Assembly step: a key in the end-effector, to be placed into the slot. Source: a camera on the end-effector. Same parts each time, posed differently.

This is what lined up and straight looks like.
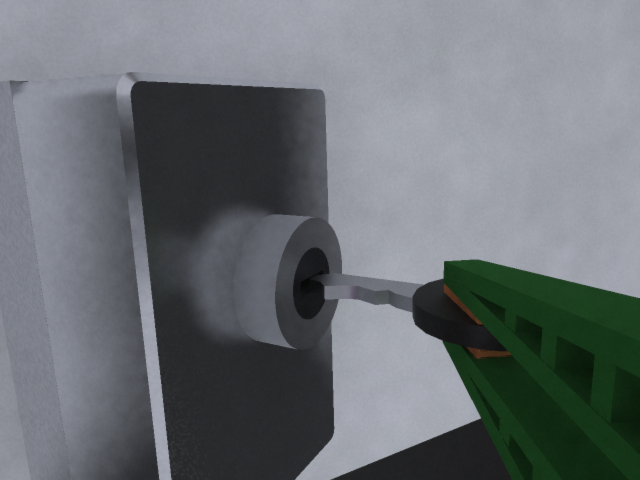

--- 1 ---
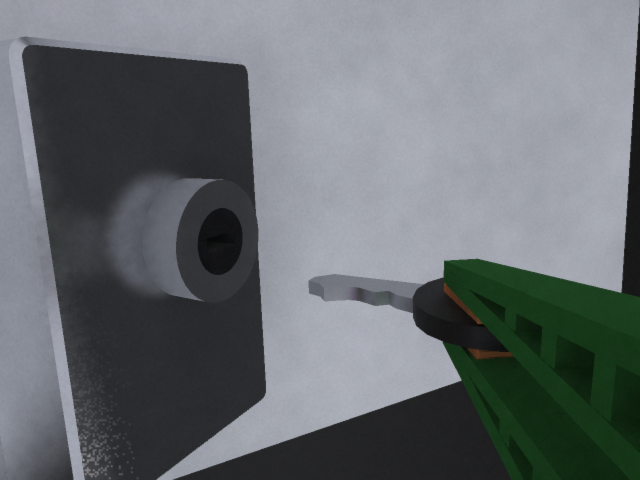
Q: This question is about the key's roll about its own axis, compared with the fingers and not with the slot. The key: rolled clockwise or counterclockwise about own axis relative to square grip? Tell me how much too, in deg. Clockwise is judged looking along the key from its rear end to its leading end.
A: counterclockwise, 1.4 deg
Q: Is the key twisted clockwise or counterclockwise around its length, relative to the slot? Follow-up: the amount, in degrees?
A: counterclockwise, 1.4 deg
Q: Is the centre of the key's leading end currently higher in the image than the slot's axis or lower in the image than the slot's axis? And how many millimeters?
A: lower, 6.4 mm
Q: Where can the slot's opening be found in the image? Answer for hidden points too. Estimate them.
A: (221, 241)
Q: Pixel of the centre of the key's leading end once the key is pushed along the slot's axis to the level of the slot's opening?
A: (226, 271)
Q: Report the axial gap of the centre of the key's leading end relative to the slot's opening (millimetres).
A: 22.2 mm

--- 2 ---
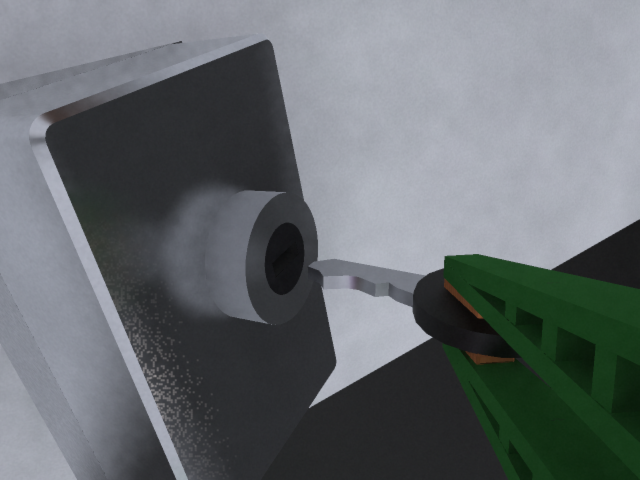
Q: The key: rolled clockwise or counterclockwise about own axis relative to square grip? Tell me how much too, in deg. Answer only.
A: counterclockwise, 6.6 deg
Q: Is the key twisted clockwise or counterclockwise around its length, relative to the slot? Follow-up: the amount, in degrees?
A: clockwise, 10.2 deg
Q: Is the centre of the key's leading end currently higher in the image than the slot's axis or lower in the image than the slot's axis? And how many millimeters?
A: lower, 1.6 mm
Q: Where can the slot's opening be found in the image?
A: (285, 258)
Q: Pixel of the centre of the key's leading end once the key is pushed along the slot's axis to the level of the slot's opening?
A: (288, 267)
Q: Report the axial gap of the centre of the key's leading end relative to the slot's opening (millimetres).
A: 5.4 mm

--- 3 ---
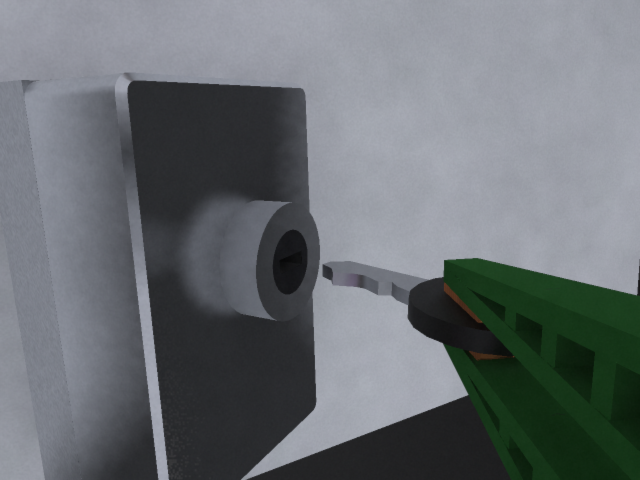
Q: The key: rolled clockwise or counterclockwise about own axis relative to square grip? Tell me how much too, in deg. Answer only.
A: clockwise, 0.3 deg
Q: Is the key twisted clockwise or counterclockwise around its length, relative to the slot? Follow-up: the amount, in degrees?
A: 0.0 deg
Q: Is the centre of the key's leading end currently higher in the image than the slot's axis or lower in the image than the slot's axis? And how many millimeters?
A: lower, 0.5 mm
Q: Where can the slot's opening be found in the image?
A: (291, 262)
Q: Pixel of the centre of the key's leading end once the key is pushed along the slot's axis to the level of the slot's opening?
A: (282, 263)
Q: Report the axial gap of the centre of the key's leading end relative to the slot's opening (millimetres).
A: 11.0 mm

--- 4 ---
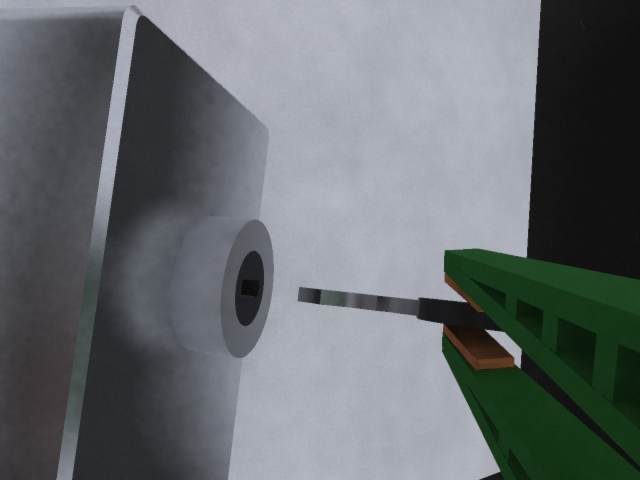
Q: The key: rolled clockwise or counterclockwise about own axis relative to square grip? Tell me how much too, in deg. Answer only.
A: clockwise, 19.0 deg
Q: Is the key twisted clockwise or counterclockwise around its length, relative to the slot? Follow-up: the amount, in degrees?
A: 0.0 deg
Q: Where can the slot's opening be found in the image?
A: (250, 288)
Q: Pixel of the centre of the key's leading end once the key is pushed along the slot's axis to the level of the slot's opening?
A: (250, 288)
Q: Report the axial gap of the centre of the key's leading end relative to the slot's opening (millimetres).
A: 10.0 mm

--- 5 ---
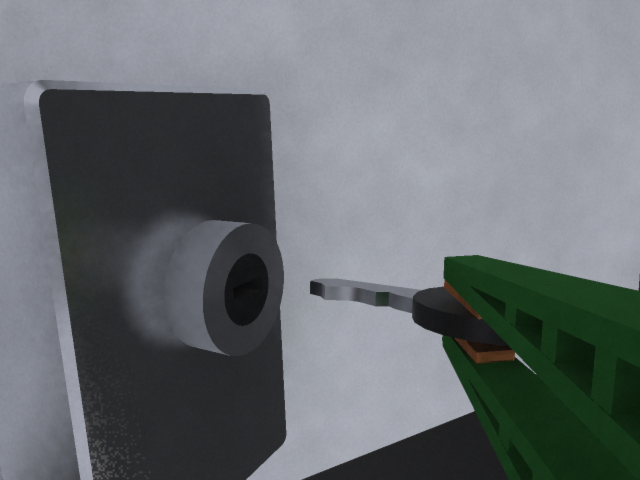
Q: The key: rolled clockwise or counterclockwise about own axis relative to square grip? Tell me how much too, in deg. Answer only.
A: clockwise, 7.5 deg
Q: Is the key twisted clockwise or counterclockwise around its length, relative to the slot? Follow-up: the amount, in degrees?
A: clockwise, 7.5 deg
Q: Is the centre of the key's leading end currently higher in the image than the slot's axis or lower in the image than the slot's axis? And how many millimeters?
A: higher, 2.6 mm
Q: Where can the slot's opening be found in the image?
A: (247, 289)
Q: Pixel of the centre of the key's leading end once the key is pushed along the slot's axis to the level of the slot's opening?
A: (267, 279)
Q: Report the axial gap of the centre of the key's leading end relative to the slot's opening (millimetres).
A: 11.2 mm

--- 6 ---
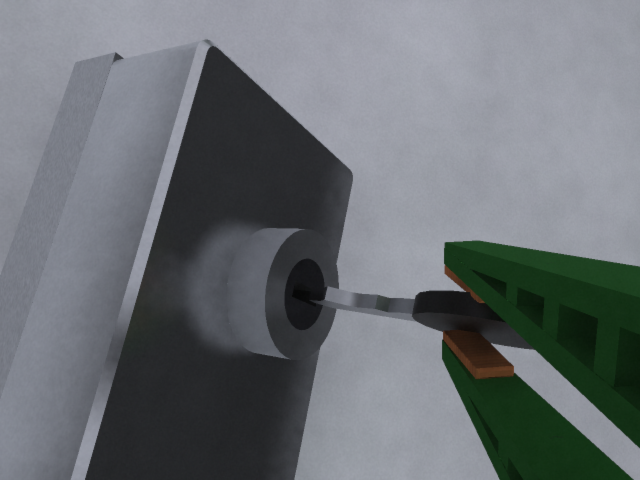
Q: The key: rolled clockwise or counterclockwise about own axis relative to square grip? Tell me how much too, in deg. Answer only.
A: clockwise, 31.2 deg
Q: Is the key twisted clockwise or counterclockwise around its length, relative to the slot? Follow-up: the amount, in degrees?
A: clockwise, 0.7 deg
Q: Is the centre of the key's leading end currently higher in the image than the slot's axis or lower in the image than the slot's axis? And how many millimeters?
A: 0.0 mm
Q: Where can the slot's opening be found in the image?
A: (305, 294)
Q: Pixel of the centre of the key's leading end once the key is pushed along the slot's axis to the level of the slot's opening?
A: (305, 294)
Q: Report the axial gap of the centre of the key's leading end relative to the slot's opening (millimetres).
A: 2.0 mm

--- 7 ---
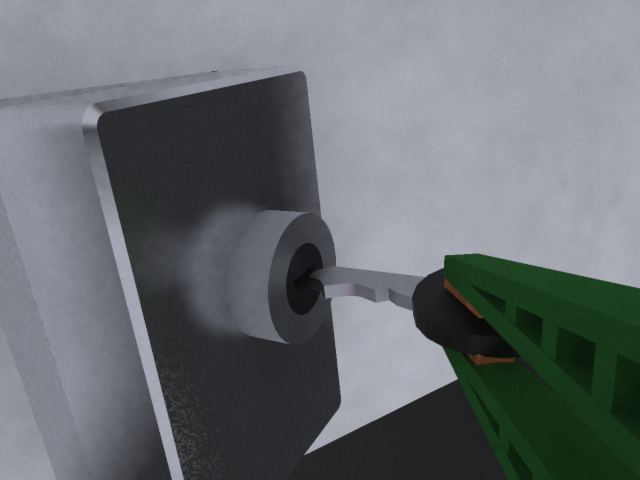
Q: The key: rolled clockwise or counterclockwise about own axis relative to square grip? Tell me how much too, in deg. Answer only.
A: counterclockwise, 10.1 deg
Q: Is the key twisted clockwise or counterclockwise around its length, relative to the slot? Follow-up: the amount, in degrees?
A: counterclockwise, 1.5 deg
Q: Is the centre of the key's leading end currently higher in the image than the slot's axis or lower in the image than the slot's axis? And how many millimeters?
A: higher, 0.1 mm
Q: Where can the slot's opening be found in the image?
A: (305, 278)
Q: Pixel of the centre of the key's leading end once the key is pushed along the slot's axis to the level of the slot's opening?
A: (305, 278)
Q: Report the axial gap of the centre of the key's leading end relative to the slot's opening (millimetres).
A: 1.6 mm
